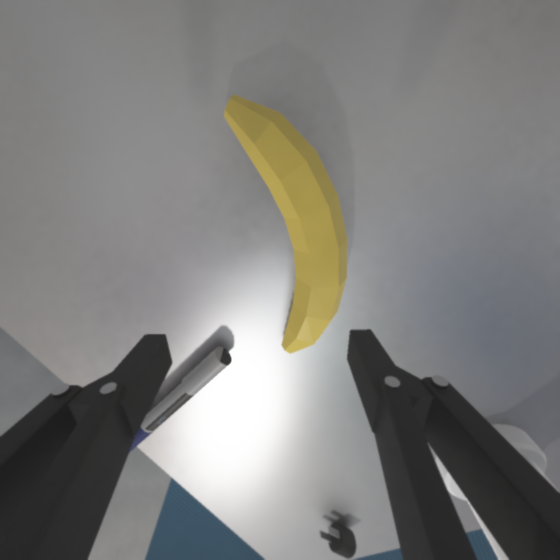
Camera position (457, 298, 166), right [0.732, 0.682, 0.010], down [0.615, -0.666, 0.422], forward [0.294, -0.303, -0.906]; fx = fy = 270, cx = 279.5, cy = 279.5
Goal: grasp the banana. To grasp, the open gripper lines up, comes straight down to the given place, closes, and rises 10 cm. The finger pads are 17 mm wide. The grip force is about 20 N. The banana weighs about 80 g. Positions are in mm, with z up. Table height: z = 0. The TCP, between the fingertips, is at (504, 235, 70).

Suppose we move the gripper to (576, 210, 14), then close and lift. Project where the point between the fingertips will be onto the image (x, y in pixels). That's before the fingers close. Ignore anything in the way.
(314, 370)

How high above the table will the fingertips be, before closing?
14 mm

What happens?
The fingers miss it, and close on air.

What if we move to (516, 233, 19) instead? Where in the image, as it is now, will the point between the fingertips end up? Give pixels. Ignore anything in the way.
(276, 306)

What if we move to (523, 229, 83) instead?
(281, 399)

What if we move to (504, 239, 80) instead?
(263, 356)

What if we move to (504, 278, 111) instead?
(358, 351)

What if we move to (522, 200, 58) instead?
(242, 389)

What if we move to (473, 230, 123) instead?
(133, 434)
